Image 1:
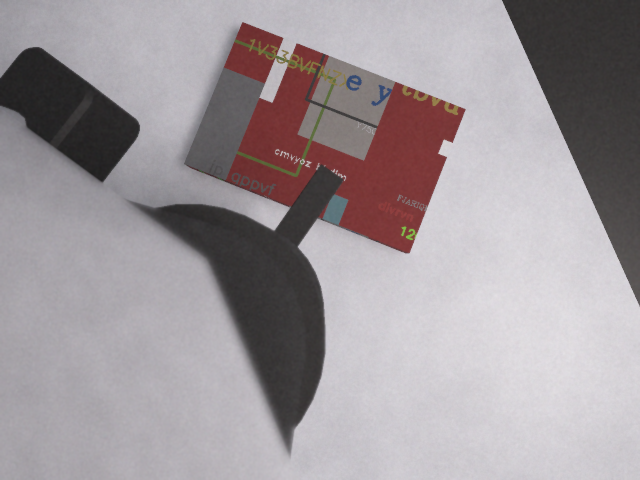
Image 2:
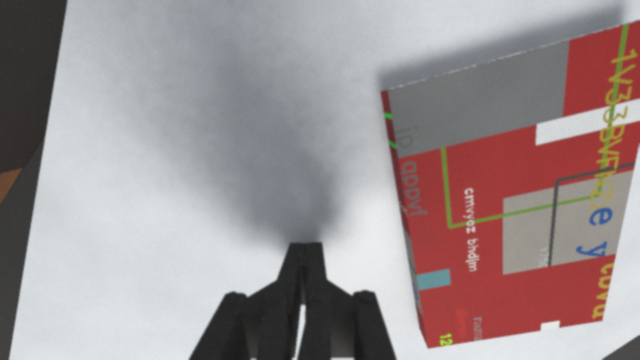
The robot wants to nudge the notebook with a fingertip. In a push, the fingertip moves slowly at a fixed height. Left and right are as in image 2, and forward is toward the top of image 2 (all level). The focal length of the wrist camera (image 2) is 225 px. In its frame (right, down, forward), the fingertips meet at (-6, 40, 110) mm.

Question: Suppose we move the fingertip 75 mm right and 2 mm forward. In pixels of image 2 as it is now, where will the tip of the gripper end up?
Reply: (461, 259)

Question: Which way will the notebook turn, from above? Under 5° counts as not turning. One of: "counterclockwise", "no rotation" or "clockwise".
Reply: counterclockwise

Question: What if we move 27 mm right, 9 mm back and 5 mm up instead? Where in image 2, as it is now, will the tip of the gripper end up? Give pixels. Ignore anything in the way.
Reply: (362, 285)

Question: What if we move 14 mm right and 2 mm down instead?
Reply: (336, 258)

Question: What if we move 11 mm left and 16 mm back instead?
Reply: (286, 285)
